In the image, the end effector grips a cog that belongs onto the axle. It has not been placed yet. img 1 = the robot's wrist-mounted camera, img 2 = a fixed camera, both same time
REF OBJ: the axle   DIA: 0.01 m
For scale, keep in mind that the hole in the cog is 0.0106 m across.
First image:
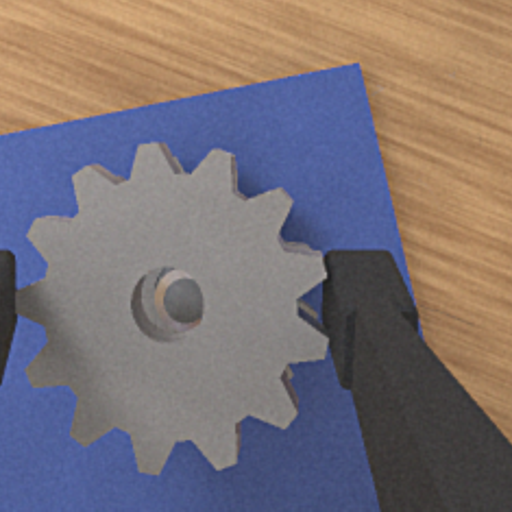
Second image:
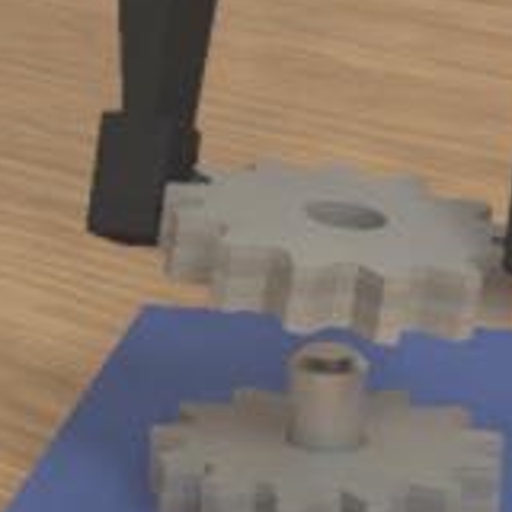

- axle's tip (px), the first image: (185, 300)
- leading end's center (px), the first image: (175, 296)
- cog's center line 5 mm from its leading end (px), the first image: (170, 301)
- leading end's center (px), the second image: (335, 278)
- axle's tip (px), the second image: (328, 350)
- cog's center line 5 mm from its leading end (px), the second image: (341, 241)
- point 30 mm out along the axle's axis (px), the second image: (334, 125)
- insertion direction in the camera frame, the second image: [0.01, 0.96, 0.28]
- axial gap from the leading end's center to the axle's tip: 11 mm
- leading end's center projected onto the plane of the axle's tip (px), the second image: (333, 357)
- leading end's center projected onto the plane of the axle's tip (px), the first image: (176, 287)
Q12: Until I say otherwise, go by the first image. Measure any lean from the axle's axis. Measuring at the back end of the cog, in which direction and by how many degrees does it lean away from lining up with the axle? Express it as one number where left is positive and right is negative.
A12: +7°
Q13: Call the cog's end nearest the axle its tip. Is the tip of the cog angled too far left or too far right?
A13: Too far right
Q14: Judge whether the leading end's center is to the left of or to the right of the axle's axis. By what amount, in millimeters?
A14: left, 1 mm
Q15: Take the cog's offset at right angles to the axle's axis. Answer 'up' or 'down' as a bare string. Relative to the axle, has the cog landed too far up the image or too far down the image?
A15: up
